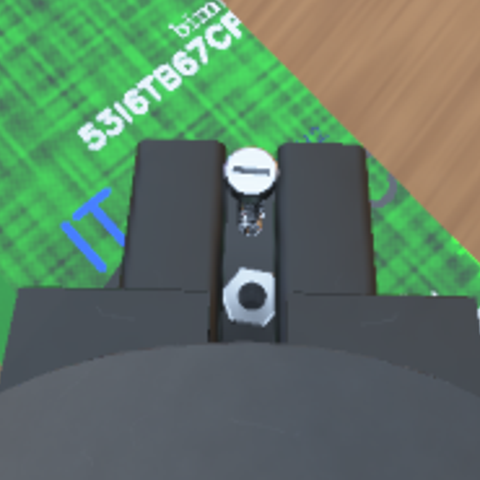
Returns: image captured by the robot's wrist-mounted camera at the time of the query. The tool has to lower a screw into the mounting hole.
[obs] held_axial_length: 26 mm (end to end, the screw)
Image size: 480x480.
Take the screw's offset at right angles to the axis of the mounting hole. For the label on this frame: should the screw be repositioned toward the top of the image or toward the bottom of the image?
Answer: Bottom
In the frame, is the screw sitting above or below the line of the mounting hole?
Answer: Above
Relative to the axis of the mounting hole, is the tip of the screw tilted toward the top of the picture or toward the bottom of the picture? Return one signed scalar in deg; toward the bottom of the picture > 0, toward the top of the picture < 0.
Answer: 0
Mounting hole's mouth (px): x=252, y=296
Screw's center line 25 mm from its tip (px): x=251, y=173
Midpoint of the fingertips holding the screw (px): x=251, y=177
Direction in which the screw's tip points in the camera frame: [-0.03, 0.31, 0.95]
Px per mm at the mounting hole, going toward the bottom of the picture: 5.2
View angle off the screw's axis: 17°
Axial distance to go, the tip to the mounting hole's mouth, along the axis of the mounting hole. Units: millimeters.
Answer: Hard to tell when looking along the axis: roughly 24 to 45 mm. A side view would help.
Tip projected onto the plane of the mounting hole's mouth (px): x=248, y=271
